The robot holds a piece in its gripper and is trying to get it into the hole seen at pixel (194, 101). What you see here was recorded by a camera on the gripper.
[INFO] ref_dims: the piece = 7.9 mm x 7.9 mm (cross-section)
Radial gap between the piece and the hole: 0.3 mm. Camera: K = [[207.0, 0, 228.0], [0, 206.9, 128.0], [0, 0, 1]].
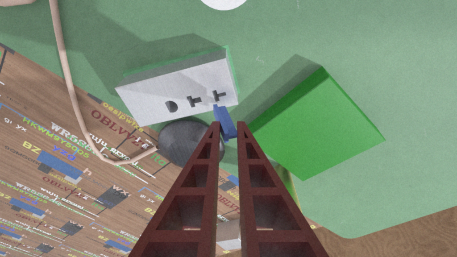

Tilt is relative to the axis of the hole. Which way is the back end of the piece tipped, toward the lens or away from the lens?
Away from the lens
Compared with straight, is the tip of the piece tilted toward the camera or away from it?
The tip is tilted 4° toward the camera.
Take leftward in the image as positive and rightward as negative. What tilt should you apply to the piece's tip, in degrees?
-18°
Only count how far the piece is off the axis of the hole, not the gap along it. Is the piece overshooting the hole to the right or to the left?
right
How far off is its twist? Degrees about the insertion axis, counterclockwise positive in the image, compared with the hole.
-15
